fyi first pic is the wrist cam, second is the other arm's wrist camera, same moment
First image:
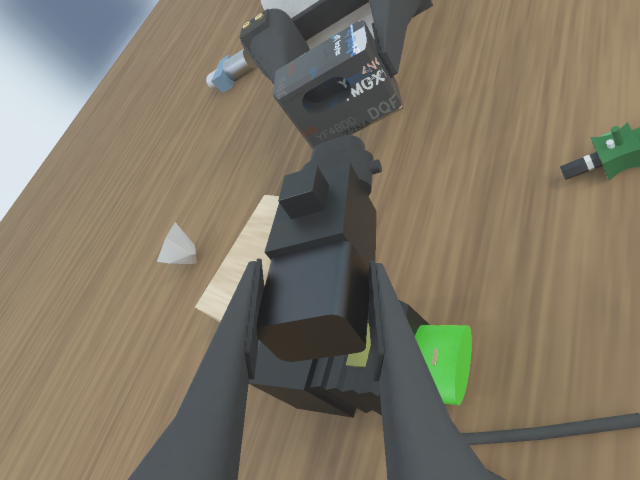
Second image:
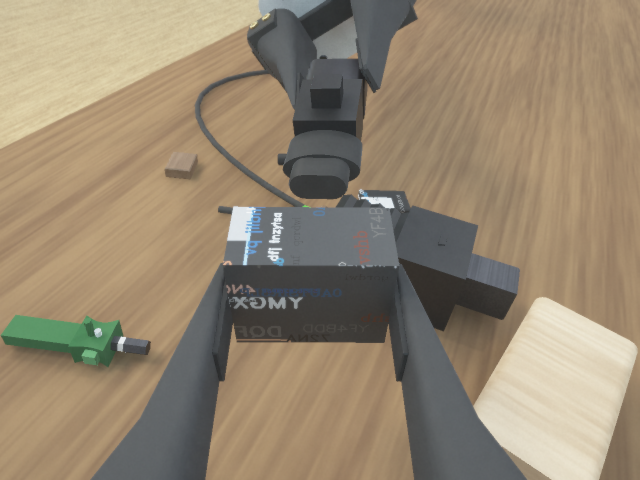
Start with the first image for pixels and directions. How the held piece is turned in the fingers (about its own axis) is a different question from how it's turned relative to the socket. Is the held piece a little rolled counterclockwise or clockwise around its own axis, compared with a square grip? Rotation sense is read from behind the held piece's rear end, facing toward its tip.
counterclockwise
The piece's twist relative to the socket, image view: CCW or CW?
CW
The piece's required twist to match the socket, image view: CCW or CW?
CCW
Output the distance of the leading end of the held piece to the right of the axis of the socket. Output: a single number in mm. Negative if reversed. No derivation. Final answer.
3.4
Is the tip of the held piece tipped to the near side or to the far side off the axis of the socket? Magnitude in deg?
near side, 2°
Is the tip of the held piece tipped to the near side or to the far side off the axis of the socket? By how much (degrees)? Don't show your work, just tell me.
near side, 2°
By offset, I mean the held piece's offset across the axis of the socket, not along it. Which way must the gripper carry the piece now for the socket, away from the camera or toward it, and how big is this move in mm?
Toward the camera, 5.7 mm.
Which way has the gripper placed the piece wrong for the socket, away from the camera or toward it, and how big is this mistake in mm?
Away from the camera, 5.7 mm.
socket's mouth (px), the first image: (326, 96)
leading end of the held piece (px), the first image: (338, 150)
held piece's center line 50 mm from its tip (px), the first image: (321, 259)
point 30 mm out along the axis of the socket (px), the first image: (327, 140)
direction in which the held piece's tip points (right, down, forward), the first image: [0.12, -0.73, 0.67]
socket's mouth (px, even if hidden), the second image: (319, 231)
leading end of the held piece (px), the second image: (317, 187)
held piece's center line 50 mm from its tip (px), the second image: (332, 108)
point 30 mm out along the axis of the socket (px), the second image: (319, 168)
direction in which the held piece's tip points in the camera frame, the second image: [-0.12, 0.71, -0.69]
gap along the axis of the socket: 28.4 mm
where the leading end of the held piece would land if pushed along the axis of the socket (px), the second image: (318, 248)
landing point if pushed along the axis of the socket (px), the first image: (336, 108)
